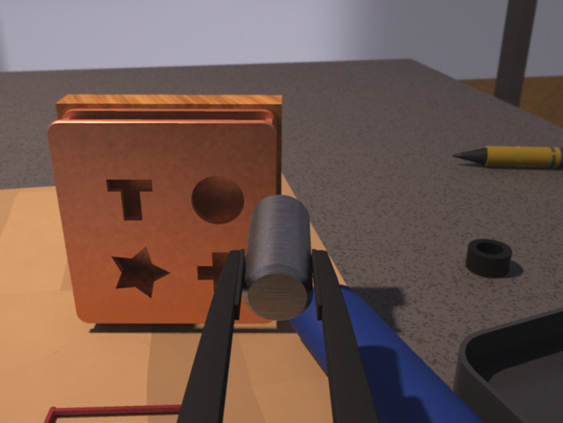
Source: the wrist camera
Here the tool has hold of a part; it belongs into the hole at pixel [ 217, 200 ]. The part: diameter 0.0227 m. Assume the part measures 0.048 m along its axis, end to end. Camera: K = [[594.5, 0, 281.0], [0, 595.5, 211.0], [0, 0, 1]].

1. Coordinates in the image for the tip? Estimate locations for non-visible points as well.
(280, 218)
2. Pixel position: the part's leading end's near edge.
(283, 197)
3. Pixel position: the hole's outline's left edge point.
(191, 197)
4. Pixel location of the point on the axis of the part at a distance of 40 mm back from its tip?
(277, 281)
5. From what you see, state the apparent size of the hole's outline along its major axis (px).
53 px
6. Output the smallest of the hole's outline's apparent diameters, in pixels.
48 px
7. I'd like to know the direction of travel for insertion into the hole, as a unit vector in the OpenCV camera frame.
[0.00, -0.41, 0.91]
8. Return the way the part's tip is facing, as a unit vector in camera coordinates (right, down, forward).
[0.02, -0.51, 0.86]
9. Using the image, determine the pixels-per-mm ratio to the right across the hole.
2.2
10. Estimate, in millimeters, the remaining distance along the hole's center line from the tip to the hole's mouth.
44 mm
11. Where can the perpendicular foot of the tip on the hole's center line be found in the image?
(207, 245)
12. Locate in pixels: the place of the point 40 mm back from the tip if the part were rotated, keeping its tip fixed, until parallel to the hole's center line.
(280, 270)
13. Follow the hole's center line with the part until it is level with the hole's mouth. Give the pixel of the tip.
(279, 176)
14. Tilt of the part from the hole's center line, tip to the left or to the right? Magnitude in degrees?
0°
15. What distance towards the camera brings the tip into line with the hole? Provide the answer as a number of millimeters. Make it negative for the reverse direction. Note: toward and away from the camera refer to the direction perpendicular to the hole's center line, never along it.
-16
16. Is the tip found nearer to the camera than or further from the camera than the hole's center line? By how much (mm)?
Nearer, 16 mm
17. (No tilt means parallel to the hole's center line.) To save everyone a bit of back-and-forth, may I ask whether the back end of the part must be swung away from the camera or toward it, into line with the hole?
Toward
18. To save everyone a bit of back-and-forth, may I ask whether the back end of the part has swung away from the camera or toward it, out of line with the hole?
Away
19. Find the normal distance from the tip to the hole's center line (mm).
31 mm
